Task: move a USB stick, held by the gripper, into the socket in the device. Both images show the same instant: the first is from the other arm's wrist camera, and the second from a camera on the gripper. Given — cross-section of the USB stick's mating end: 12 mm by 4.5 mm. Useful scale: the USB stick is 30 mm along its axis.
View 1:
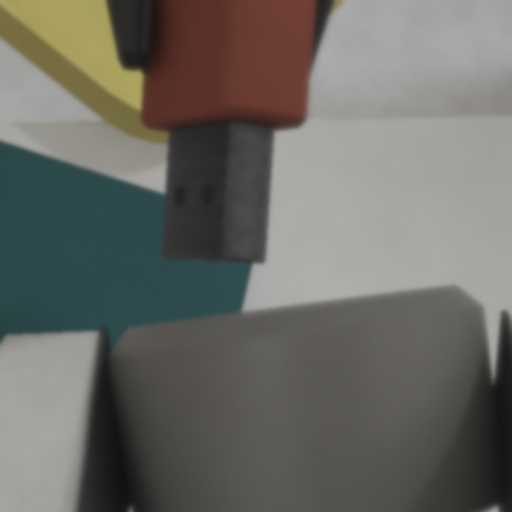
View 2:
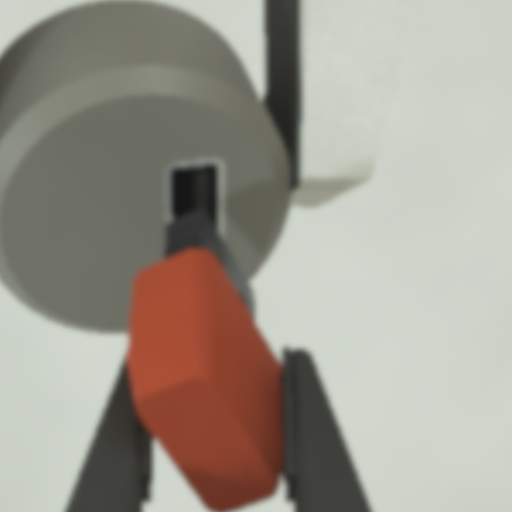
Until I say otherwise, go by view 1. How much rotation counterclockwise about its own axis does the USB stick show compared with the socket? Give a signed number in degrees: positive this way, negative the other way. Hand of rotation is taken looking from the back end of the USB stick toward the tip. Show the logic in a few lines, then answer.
Across its tip, its midline runs from [189, 258] to [233, 263]
Matched to the socket, that would run from [187, 259] to [236, 263]
So it's rolled about 27° counterclockwise
Answer: +27
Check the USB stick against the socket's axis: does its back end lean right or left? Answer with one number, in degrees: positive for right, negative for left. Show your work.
Tip at [211, 261]
20 mm back along its center line: [225, 36]
If it were straight, that would be at [179, 37]
The difference has a component of 45.9 px right
At about 11.21 px/mm, that's 45.9 / 11.21 = 4.1 mm
Its back end leans asin(4.1 / 20) = 12° that way, so its tip points left
Answer: +12
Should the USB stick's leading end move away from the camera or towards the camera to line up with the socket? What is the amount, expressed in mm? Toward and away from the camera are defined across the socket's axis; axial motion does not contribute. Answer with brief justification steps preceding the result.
View 1: tip at [211, 261], socket at [228, 315]
View 2: tip at [211, 258], socket at [195, 216]
Let g be the gap along the axis, d the offset away from view 1's camera, and s the offset to the right in view 1
s ≈ -0.8 mm
In view 1 it looks 5.1 mm out along the axis: 1.0 g - 0.01 d = 5.1
In view 2 it looks 4.7 mm out along the axis: 0.57 g + 0.78 d - 0.26 s = 4.7
Solving: g = 5.1 mm, d = 2.0 mm
Answer: Towards, 2.0 mm
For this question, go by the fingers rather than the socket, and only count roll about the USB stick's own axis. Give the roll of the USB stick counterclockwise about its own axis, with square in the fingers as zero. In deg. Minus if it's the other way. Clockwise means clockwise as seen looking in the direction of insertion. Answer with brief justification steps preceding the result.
Across its tip, its midline runs from [189, 258] to [233, 263]
Square in the fingers, that would run from [187, 259] to [236, 263]
So it's rolled about 27° counterclockwise
Answer: +27
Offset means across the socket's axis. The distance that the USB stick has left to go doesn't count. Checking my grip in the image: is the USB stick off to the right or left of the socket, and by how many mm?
Left, 0.8 mm
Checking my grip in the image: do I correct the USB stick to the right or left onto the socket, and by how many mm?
Right, 0.8 mm
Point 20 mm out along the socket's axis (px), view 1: [196, 89]
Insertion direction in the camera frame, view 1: [0.13, 0.99, 0.11]
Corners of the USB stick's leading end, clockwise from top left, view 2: [164, 223], [204, 205], [255, 292], [218, 308]
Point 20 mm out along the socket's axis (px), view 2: [235, 330]
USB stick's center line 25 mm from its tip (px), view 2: [210, 413]
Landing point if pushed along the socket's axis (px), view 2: [201, 231]
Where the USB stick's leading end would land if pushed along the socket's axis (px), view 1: [219, 316]
